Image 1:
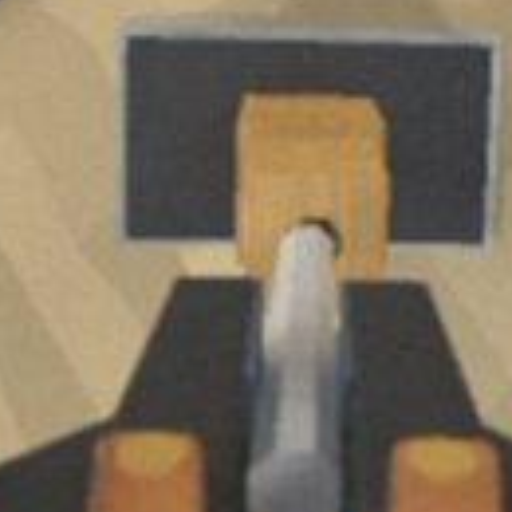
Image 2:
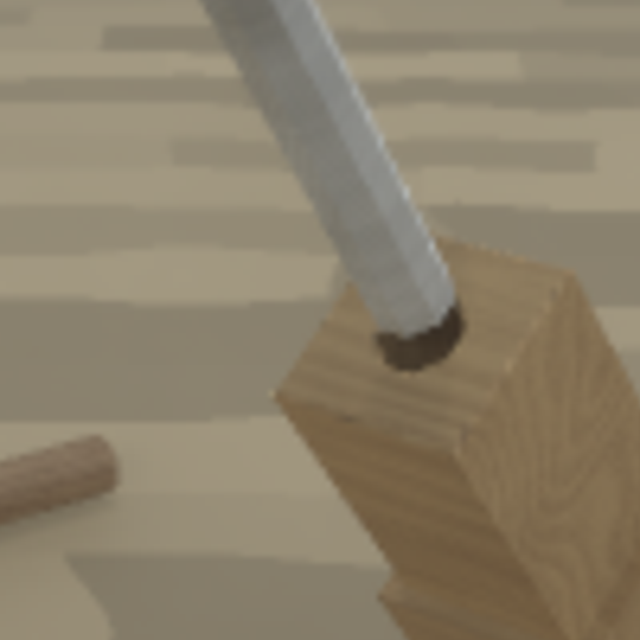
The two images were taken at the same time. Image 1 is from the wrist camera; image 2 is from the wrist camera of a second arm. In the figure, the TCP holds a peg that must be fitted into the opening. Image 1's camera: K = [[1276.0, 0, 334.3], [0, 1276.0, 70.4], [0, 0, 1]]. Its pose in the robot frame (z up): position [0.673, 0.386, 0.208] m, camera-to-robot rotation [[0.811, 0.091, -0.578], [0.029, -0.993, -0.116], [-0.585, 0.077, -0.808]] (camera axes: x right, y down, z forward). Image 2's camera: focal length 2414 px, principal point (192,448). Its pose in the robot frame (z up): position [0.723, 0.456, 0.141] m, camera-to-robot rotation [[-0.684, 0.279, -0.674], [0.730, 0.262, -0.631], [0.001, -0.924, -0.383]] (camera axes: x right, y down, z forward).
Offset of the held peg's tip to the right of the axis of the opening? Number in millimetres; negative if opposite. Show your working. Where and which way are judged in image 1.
Tip at (306,251), opening at (315,245)
Gap along the axis ≈ 2.6 mm
Pushed straight in, it lands at (306,246)
Its miss has a component of 9.0 px left
Scale that way ≈ 7.47 px/mm
Offset = 9.0 / 7.47 = 1.2 mm
=> -1.2
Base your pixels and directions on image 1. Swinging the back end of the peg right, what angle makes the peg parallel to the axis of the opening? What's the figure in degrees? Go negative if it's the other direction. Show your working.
Tip at (306,251)
50 mm back along its center line: (300,376)
If it were straight, that would be at (316,389)
The difference has a component of 16.6 px left
At about 10.77 px/mm, that's 16.6 / 10.77 = 1.5 mm
Its back end leans asin(1.5 / 50) = 2° that way, so its tip points right
=> 2
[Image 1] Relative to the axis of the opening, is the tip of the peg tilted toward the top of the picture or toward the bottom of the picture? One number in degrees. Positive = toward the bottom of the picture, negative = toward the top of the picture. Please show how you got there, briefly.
Tip at (306,251)
50 mm back along its center line: (300,376)
If it were straight, that would be at (316,389)
The difference has a component of 12.8 px toward the top of the picture
At about 10.38 px/mm, that's 12.8 / 10.38 = 1.2 mm
Its back end leans asin(1.2 / 50) = 1° that way, so its tip points toward the bottom of the picture
=> 1
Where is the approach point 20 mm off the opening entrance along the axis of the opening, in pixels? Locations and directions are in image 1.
(319,288)
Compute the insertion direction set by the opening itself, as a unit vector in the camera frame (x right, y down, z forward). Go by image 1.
[-0.04, -0.12, 0.99]
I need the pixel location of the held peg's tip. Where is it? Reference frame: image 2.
(414,301)
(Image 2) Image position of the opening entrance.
(419,331)
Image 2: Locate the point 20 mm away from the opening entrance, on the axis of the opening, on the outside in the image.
(325,176)
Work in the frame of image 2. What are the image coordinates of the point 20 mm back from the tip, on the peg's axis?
(328,137)
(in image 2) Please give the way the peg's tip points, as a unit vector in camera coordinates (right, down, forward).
[0.39, 0.57, 0.72]
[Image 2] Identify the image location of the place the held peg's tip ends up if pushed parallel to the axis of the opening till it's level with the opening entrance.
(425,320)
